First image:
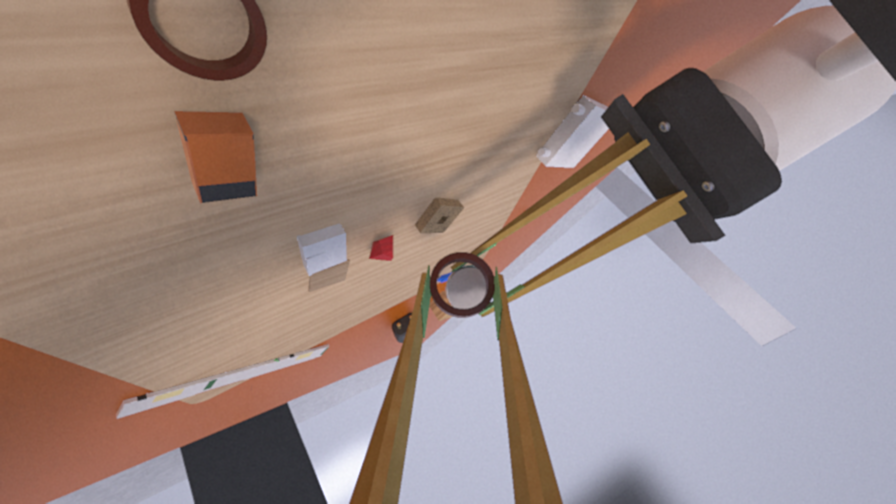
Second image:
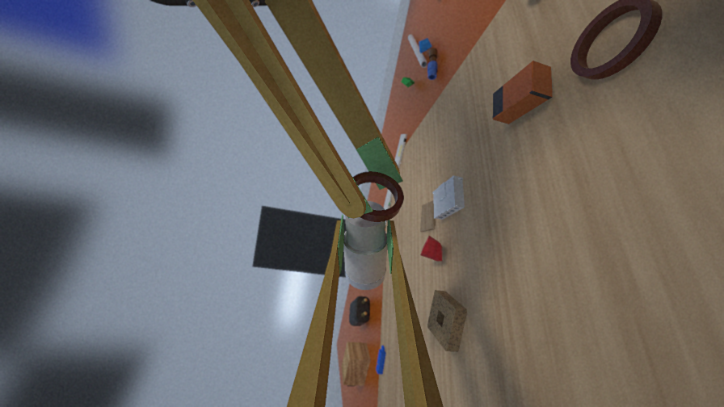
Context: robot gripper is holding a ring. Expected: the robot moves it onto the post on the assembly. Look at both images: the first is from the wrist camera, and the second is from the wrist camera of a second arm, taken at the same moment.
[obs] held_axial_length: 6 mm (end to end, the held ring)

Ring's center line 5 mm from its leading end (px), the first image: (462, 283)
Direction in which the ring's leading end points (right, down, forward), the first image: [-0.08, 0.34, 0.94]
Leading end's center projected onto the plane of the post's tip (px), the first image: (461, 285)
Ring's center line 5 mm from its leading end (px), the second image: (375, 193)
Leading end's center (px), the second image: (373, 198)

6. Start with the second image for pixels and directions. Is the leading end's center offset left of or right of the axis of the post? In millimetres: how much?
Right, 4 mm

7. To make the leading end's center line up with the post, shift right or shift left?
Left

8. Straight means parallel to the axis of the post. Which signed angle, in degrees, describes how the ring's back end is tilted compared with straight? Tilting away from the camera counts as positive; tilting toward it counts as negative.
-13°

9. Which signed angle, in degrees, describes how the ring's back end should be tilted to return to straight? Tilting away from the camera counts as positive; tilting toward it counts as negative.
+13°

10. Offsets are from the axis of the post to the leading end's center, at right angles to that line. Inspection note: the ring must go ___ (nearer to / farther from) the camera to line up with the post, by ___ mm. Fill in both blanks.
Nearer to, 3 mm

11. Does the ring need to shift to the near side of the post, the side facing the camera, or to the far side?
near
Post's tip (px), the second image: (365, 213)
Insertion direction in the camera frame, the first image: [0.03, 0.08, 1.00]
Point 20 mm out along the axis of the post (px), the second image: (365, 183)

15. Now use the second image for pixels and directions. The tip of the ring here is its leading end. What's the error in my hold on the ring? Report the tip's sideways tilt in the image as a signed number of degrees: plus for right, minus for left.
-10°

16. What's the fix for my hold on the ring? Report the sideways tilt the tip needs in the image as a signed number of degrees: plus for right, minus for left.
10°
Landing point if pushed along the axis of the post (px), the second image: (373, 210)
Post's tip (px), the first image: (470, 290)
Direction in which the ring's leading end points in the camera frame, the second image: [-0.17, 0.62, 0.77]
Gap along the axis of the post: 8 mm
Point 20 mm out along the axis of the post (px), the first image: (471, 292)
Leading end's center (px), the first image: (461, 285)

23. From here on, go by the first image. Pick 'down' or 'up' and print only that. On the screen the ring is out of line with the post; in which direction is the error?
up

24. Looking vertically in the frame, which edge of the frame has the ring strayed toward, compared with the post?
The top edge
